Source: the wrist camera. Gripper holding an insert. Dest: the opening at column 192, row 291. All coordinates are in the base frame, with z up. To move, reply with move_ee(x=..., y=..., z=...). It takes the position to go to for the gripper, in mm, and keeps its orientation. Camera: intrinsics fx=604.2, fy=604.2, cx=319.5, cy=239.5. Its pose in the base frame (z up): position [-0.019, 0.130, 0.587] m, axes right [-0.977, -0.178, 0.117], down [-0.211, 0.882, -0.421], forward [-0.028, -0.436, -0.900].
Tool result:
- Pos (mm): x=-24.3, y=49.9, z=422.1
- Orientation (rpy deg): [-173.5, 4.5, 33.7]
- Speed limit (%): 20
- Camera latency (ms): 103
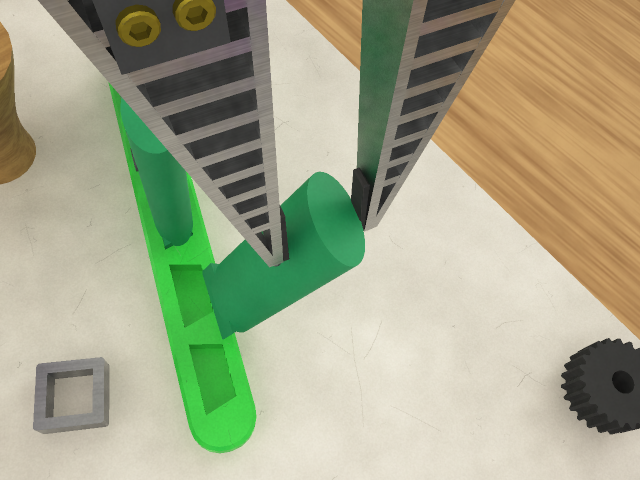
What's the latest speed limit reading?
20%
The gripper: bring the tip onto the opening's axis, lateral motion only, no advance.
move_ee(x=-9.2, y=45.1, z=422.1)
